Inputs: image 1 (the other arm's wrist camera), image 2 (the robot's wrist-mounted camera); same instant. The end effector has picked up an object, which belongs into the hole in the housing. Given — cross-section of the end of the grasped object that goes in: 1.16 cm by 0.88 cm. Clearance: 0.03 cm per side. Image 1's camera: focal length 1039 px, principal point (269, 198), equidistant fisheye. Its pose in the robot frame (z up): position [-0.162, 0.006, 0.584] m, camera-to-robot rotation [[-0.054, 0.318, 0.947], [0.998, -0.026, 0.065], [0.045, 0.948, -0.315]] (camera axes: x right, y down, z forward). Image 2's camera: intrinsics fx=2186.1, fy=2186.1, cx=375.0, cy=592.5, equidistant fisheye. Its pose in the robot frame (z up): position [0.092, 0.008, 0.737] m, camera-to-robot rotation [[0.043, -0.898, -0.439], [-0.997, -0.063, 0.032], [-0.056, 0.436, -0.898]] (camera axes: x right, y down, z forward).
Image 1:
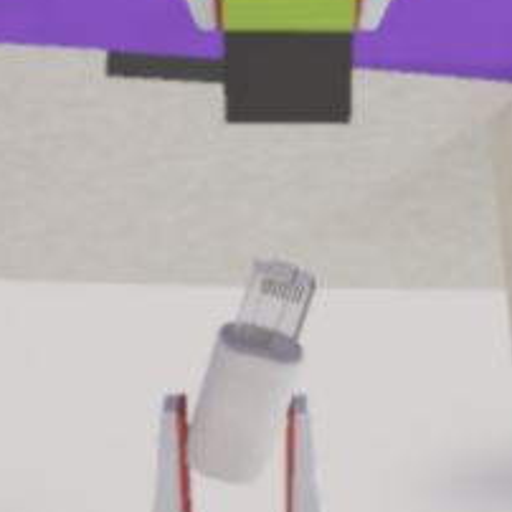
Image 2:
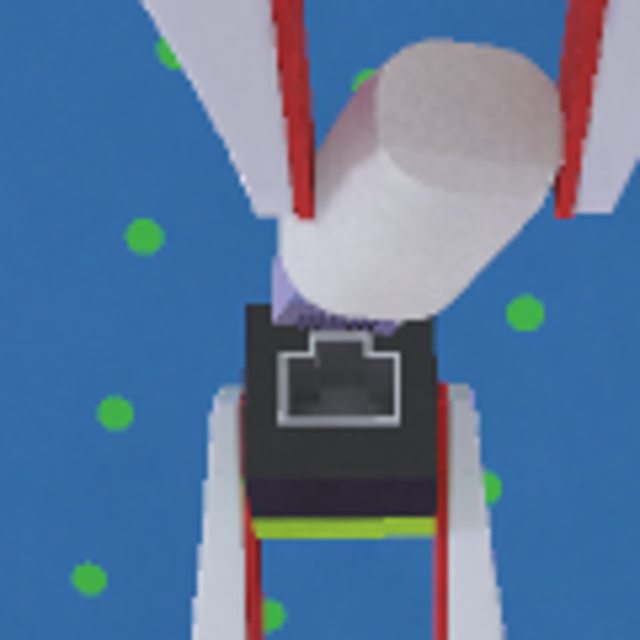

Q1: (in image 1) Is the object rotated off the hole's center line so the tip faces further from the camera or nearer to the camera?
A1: Further

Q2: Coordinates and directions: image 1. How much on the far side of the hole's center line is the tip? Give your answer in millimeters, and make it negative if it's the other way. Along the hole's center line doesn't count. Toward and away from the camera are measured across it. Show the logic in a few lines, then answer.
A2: Image 1: tip at (285, 272), hole at (286, 106)
Image 2: tip at (330, 298), hole at (339, 387)
Let g be the gap along the axis, d the offset away from image 1's camera, and s the offset to the right in image 1
s ≈ 0.0 mm
In image 1 it looks 30.9 mm out along the axis: 0.96 g - 0.3 d = 30.9
In image 2 it looks 8.7 mm out along the axis: 0.35 g + 0.94 d + 0.06 s = 8.7
Solving: g = 31.4 mm, d = -2.4 mm
=> -2.4

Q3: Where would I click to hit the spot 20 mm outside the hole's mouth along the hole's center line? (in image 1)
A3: (286, 210)

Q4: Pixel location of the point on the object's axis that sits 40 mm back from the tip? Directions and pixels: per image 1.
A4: (228, 446)

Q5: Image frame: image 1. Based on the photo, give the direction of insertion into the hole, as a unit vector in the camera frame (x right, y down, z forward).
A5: [0.00, -0.92, -0.38]

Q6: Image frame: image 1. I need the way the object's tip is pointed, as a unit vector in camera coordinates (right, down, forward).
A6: [0.28, -0.91, -0.31]

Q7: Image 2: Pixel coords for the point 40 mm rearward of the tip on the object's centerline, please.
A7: (455, 139)

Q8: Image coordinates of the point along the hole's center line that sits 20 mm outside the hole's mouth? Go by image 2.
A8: (333, 319)

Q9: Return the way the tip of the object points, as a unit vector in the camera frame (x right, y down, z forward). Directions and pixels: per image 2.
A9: [-0.27, 0.20, 0.94]

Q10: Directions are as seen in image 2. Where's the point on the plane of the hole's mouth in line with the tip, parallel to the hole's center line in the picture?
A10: (340, 408)

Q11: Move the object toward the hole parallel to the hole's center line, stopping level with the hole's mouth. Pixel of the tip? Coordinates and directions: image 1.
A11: (286, 110)
